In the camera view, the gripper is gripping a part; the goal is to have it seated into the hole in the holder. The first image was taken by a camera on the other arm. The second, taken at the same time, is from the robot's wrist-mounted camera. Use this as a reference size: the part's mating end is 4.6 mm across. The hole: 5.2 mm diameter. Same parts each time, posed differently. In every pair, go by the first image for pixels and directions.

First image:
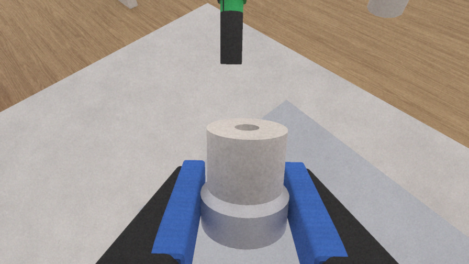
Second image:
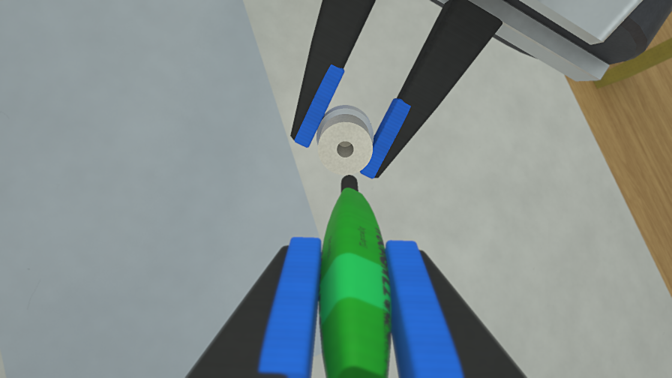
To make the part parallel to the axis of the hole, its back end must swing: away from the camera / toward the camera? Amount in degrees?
toward, 1°
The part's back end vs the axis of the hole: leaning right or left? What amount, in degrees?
0°
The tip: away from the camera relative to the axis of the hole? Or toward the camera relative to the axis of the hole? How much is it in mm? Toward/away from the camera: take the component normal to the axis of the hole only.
away, 4.7 mm
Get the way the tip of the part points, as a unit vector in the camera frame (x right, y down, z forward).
[-0.02, 0.96, 0.27]

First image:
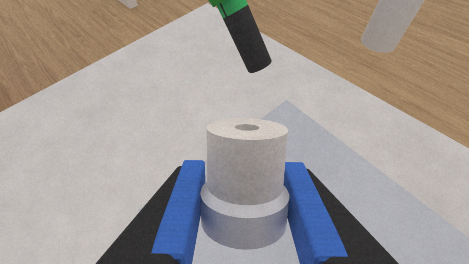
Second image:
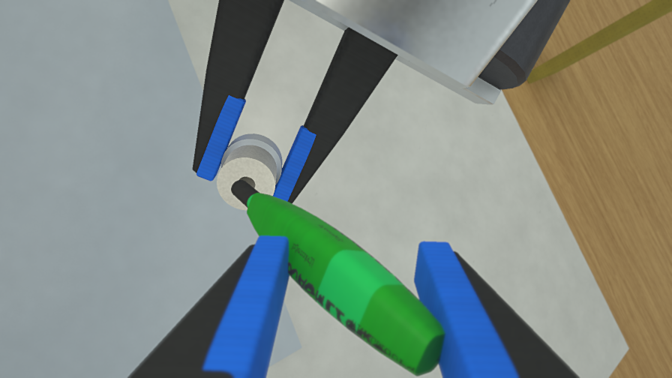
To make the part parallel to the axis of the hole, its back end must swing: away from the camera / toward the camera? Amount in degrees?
away, 15°
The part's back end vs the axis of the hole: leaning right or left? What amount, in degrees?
left, 27°
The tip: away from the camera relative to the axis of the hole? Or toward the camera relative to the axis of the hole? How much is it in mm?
toward, 3.6 mm
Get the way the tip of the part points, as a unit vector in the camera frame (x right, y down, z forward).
[0.45, 0.78, 0.43]

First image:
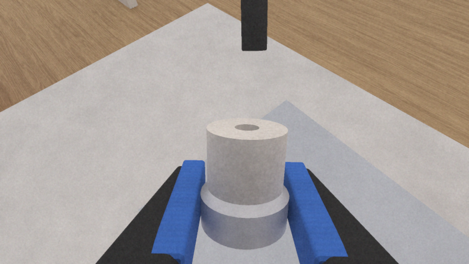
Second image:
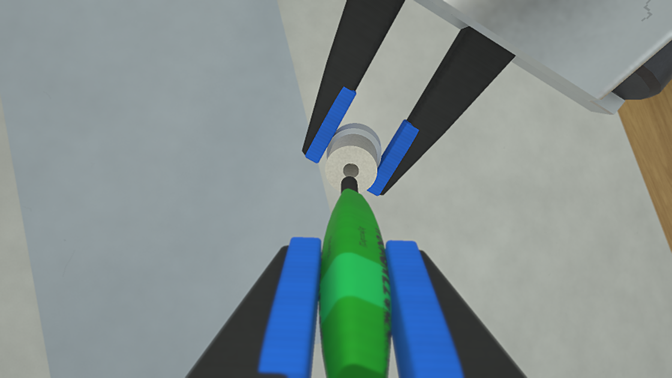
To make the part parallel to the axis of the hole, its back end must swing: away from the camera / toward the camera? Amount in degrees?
away, 5°
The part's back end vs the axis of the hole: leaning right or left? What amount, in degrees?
left, 3°
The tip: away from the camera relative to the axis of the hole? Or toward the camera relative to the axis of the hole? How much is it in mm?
toward, 2.3 mm
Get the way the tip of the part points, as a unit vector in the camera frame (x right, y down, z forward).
[0.03, 0.93, 0.36]

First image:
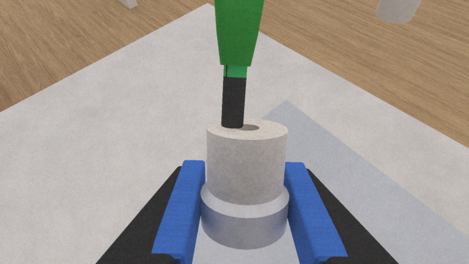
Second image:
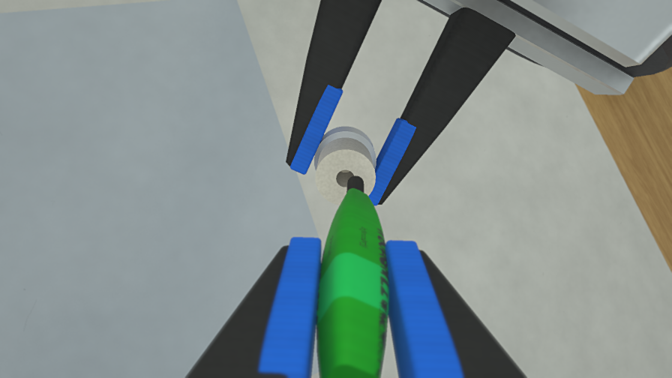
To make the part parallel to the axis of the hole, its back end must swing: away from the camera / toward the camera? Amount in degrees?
toward, 1°
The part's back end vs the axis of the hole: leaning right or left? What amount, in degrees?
right, 2°
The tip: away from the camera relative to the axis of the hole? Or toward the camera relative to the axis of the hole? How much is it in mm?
toward, 0.2 mm
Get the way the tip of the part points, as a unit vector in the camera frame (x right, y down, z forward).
[-0.06, 0.96, 0.26]

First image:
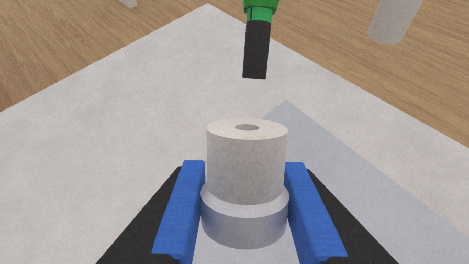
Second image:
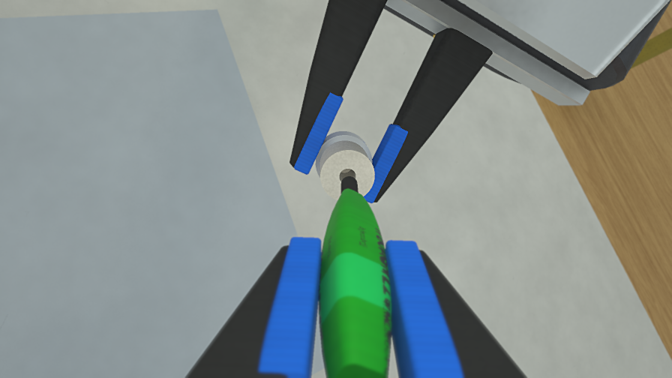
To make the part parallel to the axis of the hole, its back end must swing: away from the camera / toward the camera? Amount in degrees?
toward, 4°
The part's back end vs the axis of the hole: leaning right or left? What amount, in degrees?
right, 2°
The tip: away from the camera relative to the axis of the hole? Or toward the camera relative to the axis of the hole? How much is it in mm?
toward, 0.9 mm
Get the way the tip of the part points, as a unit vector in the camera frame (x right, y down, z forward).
[-0.07, 0.97, 0.21]

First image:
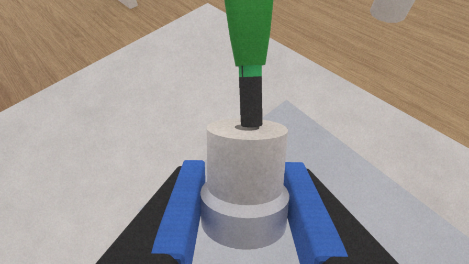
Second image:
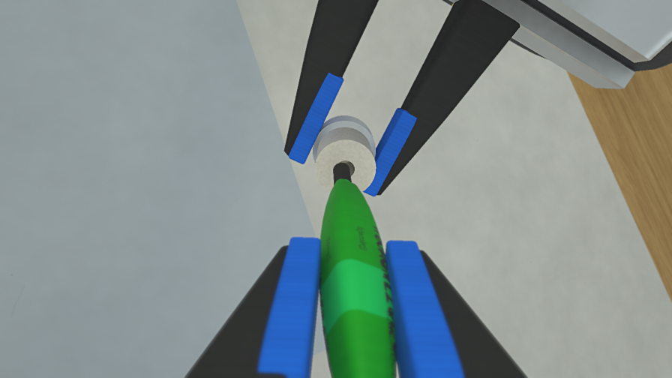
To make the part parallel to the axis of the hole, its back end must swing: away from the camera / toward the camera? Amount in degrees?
toward, 3°
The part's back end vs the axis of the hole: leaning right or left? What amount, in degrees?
left, 4°
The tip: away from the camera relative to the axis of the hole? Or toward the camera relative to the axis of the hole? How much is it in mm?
away, 0.6 mm
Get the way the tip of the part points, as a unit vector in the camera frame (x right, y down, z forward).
[0.04, 0.97, 0.23]
